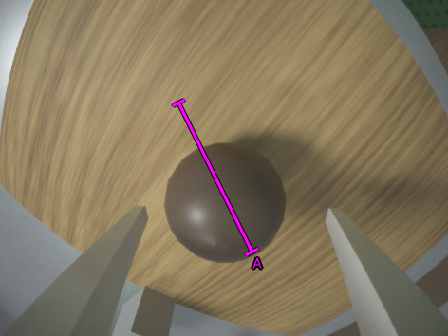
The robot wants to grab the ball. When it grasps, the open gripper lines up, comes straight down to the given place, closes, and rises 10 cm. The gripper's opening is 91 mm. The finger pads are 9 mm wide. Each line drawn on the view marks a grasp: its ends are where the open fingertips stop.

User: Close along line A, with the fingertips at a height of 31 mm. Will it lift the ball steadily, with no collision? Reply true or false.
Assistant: true
